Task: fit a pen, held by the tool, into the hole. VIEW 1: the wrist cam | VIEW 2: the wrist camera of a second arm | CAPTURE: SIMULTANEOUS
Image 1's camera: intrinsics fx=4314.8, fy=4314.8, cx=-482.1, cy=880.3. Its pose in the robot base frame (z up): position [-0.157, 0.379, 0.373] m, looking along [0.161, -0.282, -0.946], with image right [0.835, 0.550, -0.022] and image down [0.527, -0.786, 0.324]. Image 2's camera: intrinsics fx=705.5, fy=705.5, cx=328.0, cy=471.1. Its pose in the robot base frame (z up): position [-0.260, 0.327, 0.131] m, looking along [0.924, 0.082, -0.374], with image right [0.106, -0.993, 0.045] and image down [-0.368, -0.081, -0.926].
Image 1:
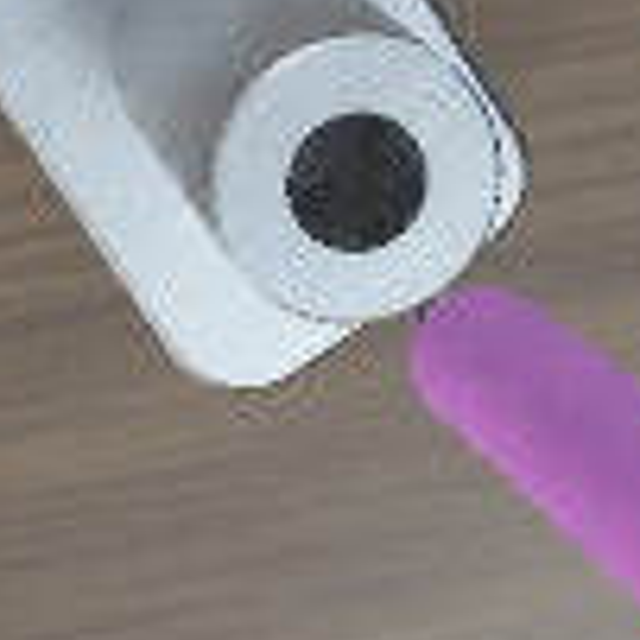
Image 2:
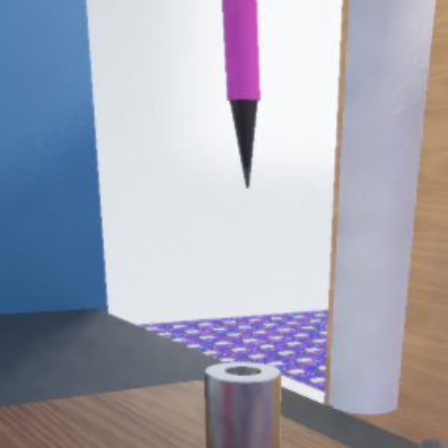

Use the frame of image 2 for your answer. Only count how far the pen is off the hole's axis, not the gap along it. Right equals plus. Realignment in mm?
-1.0 mm
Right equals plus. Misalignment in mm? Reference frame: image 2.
1.0 mm
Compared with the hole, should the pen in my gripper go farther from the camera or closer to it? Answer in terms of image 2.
It should go farther from the camera.
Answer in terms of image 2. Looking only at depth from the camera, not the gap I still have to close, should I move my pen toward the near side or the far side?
Toward the far side.
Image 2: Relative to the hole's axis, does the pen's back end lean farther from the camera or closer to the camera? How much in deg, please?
1° closer
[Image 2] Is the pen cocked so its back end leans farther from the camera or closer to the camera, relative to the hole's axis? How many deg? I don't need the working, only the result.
1° closer
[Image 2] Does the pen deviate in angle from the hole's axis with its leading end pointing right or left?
right
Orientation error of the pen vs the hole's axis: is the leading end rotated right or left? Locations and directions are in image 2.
right
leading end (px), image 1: [421, 307]
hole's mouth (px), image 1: [357, 182]
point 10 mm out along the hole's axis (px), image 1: [382, 209]
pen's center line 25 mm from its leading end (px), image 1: [508, 378]
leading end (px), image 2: [247, 188]
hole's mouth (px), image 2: [243, 370]
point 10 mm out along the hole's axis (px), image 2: [243, 331]
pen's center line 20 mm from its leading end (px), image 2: [243, 87]
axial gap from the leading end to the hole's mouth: 42.6 mm
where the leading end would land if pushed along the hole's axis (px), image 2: [247, 374]
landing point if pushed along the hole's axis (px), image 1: [308, 180]
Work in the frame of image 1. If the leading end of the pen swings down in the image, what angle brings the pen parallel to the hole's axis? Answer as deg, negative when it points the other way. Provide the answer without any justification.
-3
